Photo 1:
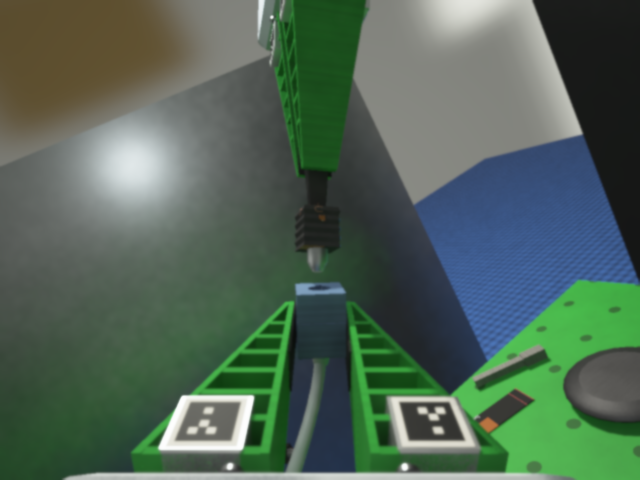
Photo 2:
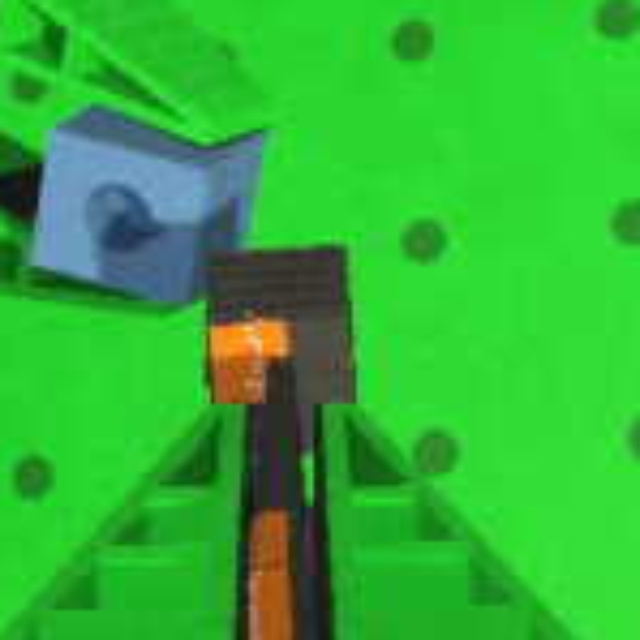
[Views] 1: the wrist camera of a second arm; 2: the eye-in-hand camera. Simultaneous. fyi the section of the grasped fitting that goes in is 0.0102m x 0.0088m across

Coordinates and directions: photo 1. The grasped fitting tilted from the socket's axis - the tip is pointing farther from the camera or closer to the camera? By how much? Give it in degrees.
Closer, 18°
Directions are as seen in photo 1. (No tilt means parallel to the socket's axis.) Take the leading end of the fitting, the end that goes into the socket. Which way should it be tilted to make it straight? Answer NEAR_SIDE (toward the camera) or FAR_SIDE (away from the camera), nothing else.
FAR_SIDE
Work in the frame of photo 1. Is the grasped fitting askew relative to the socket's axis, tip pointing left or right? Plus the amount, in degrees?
0°
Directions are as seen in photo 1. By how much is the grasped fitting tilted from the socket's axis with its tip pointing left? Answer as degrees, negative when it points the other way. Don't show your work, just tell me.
0
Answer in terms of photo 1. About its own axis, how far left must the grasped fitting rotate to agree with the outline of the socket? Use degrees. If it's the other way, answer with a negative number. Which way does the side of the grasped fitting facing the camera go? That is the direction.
14
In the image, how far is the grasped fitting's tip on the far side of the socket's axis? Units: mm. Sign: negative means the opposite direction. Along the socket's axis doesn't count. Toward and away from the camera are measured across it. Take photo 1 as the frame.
22.5
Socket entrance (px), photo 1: [319, 288]
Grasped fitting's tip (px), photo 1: [317, 271]
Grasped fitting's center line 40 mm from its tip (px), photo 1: [316, 184]
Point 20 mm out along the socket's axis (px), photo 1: [318, 236]
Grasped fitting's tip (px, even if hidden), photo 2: [282, 281]
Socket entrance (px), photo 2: [117, 218]
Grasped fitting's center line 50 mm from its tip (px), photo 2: [283, 499]
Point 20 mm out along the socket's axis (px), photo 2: [49, 269]
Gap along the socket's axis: 2.7 mm
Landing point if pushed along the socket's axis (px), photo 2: [289, 274]
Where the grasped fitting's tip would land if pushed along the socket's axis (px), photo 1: [317, 277]
